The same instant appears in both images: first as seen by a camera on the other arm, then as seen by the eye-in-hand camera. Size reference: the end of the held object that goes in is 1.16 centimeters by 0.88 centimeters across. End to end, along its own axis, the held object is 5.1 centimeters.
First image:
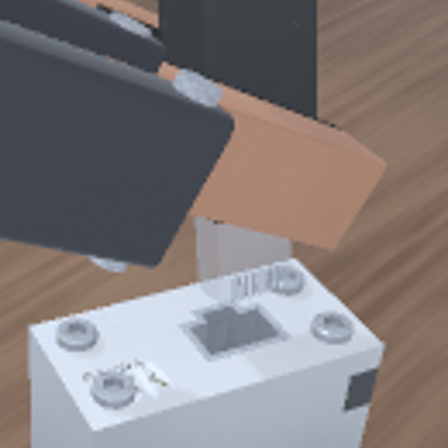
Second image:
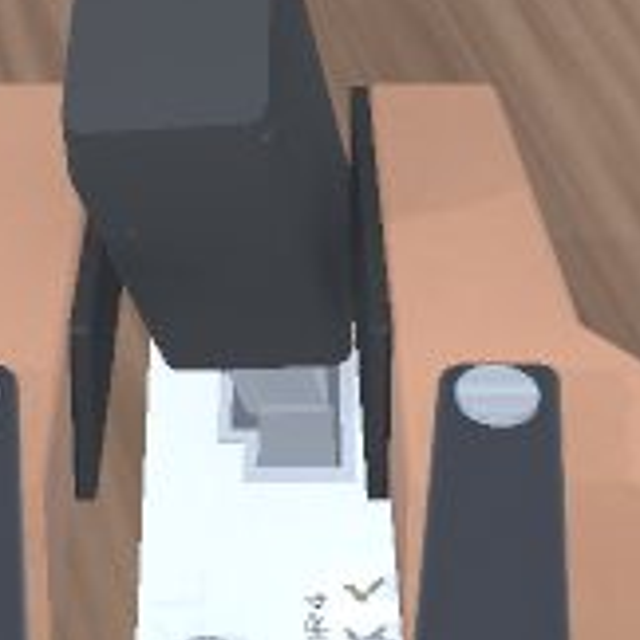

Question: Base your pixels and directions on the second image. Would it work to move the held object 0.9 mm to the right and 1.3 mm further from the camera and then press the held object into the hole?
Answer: Not yet. That move goes the wrong way. Swing the held object's back end 9° to the right and 4° further from the camera, pivoting on its tip. Move the held object 0.9 mm to the right and 1.3 mm nearer to the camera. Then push it straight in.
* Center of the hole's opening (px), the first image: x=234, y=331
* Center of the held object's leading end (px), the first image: x=244, y=286
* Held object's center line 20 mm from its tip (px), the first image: x=240, y=160
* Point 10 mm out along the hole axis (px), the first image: x=241, y=277
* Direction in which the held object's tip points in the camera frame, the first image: [0.11, 0.87, 0.49]
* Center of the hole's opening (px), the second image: x=299, y=398
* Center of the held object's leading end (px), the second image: x=289, y=343
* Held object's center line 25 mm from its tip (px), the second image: x=239, y=211
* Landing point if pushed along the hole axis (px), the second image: x=288, y=382
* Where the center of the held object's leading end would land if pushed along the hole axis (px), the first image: x=239, y=325
